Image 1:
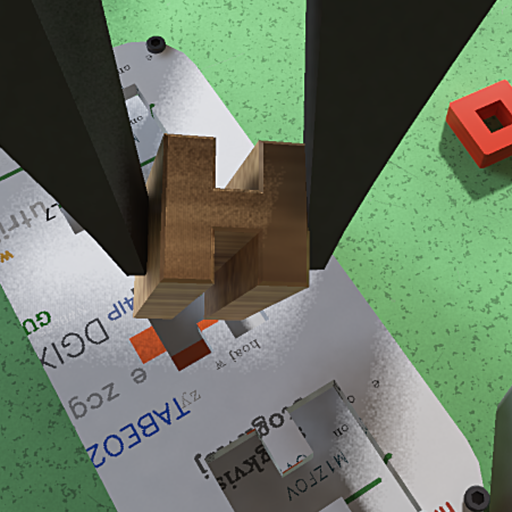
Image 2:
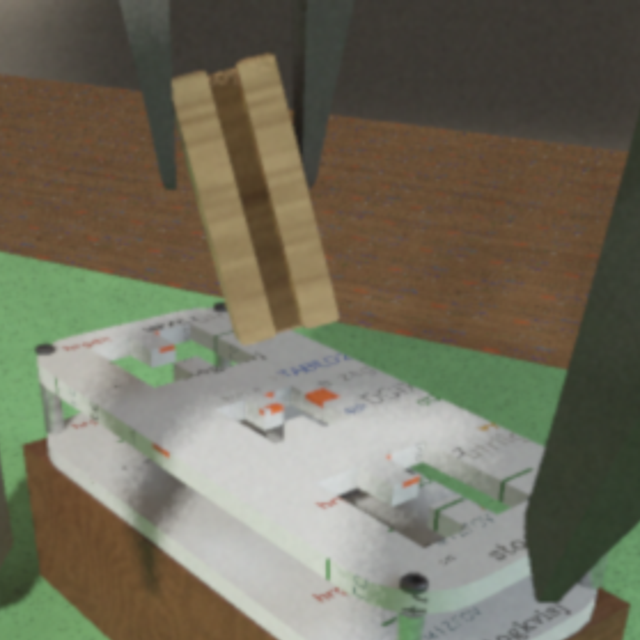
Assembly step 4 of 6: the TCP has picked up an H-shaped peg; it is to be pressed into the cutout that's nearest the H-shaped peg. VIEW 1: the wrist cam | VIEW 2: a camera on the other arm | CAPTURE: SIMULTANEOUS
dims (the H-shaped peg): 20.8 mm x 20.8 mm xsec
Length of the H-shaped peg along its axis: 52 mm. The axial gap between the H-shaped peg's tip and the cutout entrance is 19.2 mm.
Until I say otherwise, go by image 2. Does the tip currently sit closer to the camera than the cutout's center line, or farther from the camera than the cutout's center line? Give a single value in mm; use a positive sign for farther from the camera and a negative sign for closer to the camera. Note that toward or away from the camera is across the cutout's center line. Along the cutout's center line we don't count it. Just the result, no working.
0.3

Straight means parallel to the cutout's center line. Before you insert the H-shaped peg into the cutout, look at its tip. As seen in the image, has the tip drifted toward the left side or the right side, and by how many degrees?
The right side, 16 degrees

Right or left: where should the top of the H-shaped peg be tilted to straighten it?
right

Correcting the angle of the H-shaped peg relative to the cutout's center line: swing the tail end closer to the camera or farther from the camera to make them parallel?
Closer

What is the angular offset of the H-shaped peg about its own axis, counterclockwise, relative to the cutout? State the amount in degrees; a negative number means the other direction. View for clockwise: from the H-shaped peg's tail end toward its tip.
-30
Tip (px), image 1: x=188, y=265
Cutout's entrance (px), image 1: x=199, y=304
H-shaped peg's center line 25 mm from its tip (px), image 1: x=208, y=243
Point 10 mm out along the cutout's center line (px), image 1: x=195, y=284
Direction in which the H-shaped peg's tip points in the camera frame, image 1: [-0.25, 0.20, 0.95]
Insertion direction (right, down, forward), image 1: [-0.01, 0.48, 0.88]
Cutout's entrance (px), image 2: x=283, y=413
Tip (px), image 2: x=285, y=330
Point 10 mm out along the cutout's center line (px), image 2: x=283, y=371
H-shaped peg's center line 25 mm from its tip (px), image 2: x=254, y=210
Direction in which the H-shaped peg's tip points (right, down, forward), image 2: [0.25, 0.92, 0.30]
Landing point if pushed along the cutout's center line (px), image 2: x=284, y=412
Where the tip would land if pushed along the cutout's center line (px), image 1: x=197, y=305

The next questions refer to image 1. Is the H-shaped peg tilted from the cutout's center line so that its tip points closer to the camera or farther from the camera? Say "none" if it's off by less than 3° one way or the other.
Farther

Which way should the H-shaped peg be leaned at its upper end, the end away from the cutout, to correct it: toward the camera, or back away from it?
Back away from it

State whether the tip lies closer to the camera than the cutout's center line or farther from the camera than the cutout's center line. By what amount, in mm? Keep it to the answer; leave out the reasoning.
0.2 mm closer
